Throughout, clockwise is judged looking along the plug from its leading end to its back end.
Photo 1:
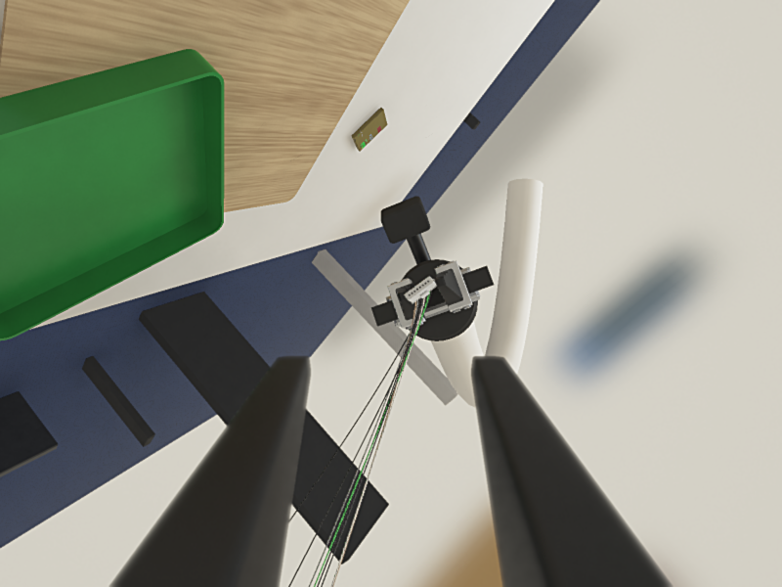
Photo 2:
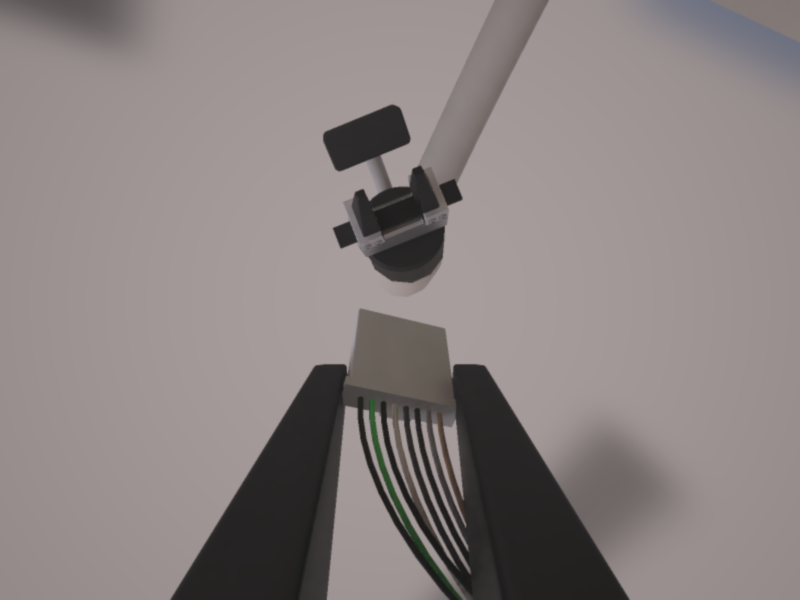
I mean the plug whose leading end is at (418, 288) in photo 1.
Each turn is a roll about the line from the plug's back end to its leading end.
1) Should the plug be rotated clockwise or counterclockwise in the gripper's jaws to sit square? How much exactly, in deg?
clockwise, 16 deg

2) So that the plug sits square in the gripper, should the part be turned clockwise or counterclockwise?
clockwise
